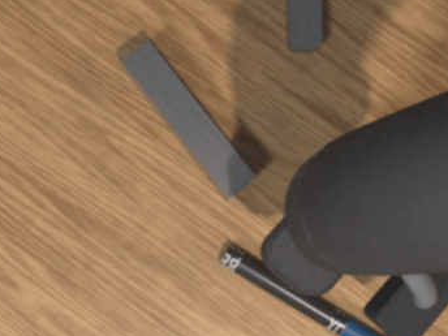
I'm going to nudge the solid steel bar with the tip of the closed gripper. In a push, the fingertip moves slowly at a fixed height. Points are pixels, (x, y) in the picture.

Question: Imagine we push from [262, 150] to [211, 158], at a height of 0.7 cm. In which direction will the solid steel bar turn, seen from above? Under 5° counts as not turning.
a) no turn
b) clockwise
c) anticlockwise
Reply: b
